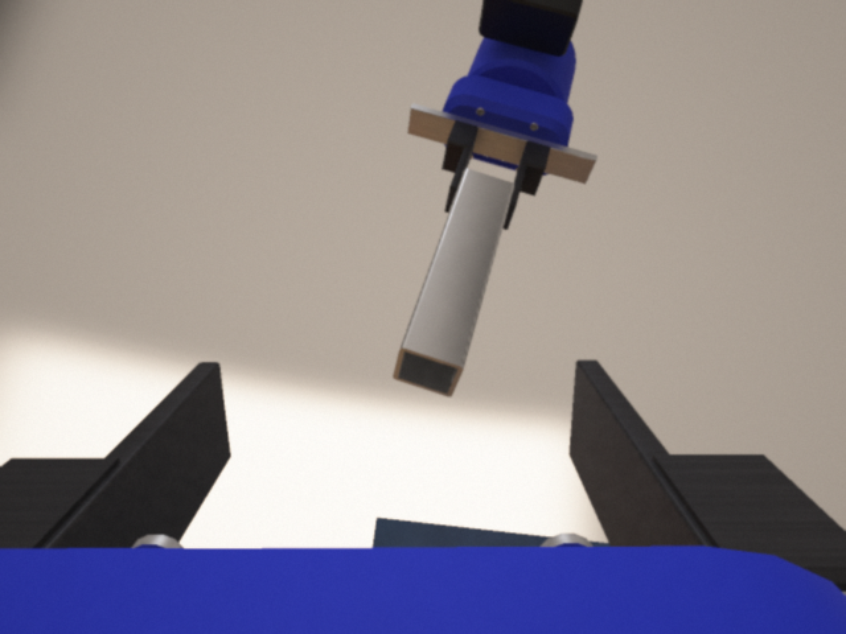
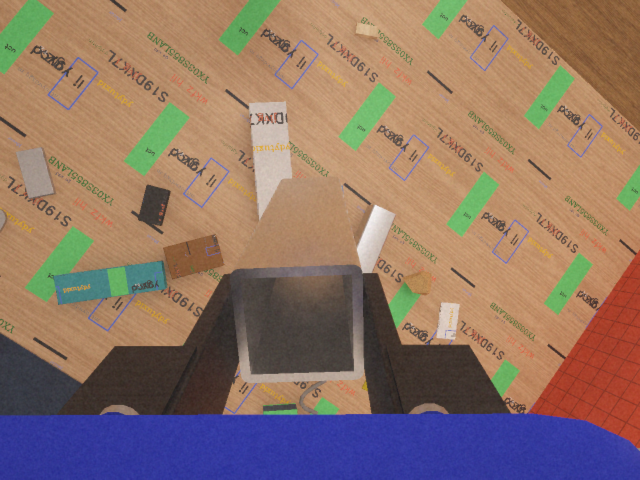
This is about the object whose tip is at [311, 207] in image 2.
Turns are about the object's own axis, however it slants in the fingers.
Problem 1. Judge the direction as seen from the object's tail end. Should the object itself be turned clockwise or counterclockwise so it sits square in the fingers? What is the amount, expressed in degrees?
2 deg clockwise

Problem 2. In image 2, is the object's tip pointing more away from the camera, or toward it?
away

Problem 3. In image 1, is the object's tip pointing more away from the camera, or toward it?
toward
